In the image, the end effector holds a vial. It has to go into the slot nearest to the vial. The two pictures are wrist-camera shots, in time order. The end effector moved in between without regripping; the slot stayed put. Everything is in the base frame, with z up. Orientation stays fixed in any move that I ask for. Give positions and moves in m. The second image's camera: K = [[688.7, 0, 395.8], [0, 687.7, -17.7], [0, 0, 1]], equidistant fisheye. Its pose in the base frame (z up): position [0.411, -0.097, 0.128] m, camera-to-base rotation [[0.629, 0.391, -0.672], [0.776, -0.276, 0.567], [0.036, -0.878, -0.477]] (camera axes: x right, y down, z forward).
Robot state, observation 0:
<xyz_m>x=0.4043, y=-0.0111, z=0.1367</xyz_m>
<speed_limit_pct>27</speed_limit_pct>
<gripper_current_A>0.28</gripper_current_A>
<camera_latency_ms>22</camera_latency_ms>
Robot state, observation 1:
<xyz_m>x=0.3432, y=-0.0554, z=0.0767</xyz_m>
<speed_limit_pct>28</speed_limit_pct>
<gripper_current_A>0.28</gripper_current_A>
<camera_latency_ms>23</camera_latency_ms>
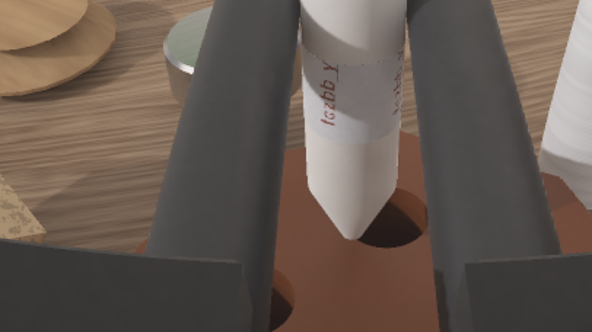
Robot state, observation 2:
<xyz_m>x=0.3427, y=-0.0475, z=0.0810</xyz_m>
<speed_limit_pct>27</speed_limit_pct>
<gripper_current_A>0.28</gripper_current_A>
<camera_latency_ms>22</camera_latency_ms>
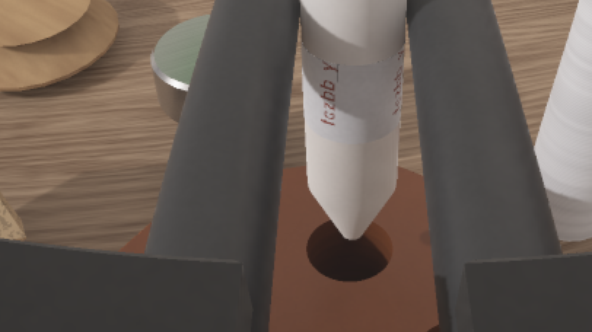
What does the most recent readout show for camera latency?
22 ms
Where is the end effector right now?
x=0.3427, y=-0.0475, z=0.0810
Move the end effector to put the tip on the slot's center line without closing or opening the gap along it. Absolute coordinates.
x=0.3406, y=-0.0466, z=0.0810
